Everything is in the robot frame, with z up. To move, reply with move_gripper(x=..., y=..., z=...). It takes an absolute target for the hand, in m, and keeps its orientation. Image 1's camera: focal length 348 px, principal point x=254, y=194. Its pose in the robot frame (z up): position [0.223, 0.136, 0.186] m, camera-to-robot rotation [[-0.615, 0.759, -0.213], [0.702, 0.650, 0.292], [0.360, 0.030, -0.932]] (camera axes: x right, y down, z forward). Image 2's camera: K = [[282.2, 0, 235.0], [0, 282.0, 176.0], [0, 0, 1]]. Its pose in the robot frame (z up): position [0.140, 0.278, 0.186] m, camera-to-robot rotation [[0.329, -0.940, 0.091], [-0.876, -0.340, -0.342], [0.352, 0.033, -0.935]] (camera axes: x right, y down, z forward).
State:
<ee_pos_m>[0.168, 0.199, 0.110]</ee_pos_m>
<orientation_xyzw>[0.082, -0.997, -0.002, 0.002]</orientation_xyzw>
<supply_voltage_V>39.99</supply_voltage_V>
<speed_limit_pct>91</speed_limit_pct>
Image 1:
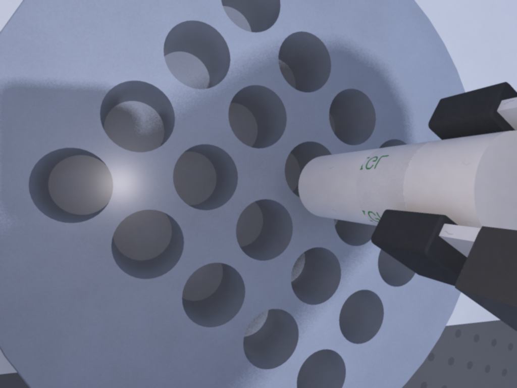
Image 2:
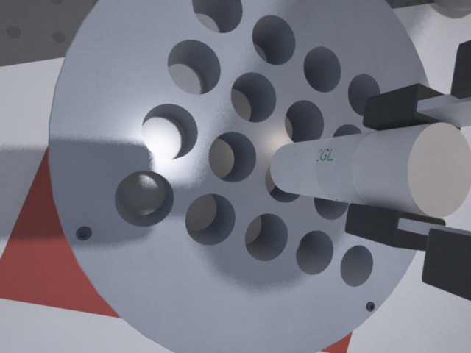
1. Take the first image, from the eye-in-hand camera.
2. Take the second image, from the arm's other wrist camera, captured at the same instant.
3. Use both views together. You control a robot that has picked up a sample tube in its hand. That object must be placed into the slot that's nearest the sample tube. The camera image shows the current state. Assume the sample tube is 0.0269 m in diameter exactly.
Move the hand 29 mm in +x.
move_gripper(x=0.197, y=0.199, z=0.110)
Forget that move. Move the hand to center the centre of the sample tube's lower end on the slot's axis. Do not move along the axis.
move_gripper(x=0.163, y=0.194, z=0.110)
